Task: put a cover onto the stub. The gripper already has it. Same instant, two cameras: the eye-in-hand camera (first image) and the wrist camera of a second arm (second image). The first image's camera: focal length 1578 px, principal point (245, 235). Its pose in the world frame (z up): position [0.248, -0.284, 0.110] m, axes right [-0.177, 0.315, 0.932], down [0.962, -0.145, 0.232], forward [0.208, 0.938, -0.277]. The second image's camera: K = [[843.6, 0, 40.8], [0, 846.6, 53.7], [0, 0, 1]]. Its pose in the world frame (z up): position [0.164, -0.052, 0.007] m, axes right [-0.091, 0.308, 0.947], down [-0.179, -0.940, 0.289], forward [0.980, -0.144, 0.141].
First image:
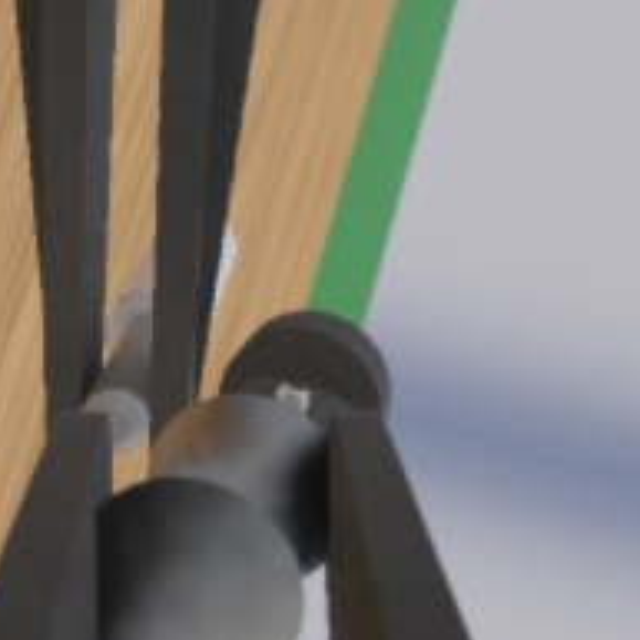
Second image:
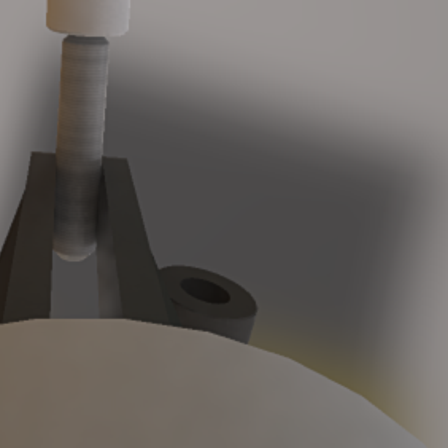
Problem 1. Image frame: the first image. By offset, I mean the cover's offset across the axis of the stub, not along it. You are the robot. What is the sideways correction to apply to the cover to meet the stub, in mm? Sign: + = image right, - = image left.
-22.2 mm
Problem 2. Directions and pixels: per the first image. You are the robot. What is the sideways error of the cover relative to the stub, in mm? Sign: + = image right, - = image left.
+22.2 mm
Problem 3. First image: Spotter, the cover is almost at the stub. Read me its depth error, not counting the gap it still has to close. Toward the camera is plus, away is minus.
+12.5 mm
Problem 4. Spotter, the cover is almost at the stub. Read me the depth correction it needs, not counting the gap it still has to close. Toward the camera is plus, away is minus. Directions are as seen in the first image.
-12.5 mm
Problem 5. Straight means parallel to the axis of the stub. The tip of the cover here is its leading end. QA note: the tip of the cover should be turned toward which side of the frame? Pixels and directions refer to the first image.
Left
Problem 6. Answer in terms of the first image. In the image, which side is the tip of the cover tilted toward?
Right
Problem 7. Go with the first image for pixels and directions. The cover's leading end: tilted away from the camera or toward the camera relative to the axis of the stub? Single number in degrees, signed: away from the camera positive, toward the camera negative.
-3
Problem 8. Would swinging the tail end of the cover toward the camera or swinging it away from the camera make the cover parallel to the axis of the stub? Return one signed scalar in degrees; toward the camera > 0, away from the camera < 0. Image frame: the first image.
+3
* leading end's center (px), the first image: (311, 387)
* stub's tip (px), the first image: (111, 427)
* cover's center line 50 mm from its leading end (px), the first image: (210, 551)
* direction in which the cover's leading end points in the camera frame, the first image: [0.22, -0.21, 0.95]
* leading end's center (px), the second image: (205, 290)
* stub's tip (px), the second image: (72, 256)
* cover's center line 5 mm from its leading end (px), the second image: (198, 315)
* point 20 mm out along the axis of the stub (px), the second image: (66, 353)
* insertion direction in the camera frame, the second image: [0.05, -0.98, -0.18]
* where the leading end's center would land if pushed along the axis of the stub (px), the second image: (206, 282)
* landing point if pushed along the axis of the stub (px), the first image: (312, 383)
